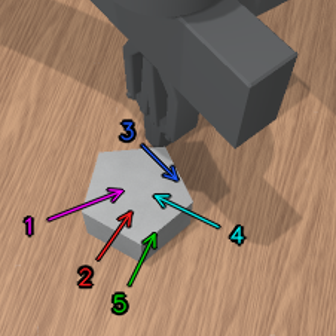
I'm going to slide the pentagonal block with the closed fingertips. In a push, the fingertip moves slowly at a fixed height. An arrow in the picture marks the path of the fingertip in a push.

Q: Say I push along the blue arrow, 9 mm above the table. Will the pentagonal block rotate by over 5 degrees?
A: Yes
